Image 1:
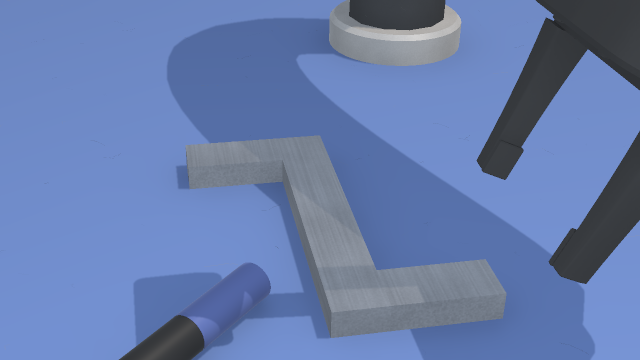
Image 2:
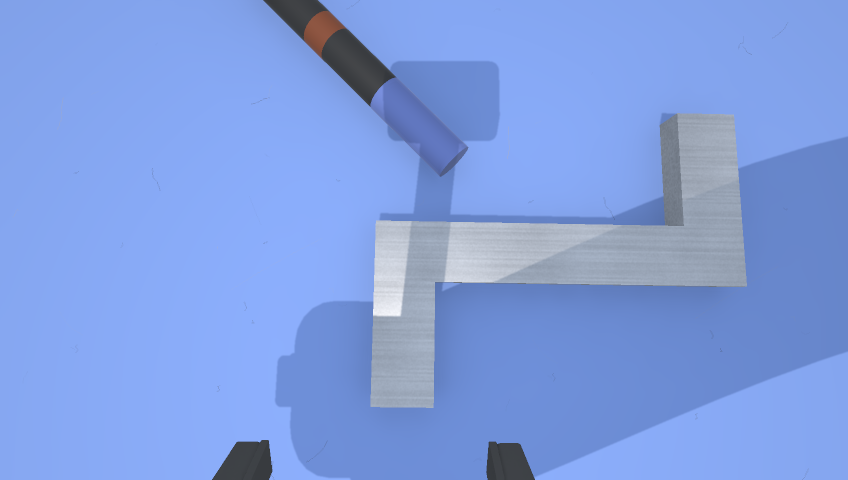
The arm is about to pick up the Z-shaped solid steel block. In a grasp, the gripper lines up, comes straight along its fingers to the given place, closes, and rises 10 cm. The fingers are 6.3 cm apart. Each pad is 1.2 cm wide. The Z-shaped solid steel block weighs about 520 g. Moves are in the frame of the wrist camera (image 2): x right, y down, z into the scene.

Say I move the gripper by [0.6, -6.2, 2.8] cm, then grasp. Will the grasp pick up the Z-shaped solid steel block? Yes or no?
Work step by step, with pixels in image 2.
Open fingertips: [317, 241] and [492, 244]
Their height above the table: 2.2 cm
Way in: clear.
Between the pads: nothing. They close 0.8 cm short of it.
Answer: No

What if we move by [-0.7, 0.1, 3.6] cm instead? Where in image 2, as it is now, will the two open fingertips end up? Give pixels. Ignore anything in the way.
[286, 409] and [453, 411]

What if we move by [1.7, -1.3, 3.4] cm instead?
[350, 371] and [519, 373]

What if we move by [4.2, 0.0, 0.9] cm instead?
[414, 440] and [614, 441]
